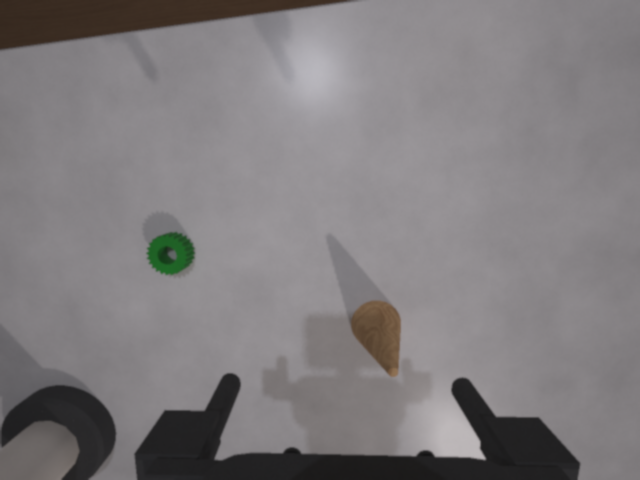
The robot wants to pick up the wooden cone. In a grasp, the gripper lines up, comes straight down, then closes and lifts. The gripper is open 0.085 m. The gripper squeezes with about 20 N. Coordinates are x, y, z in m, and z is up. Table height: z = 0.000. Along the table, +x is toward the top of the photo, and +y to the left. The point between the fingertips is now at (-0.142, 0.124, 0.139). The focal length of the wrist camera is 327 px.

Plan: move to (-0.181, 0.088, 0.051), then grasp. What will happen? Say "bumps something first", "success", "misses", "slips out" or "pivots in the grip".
success
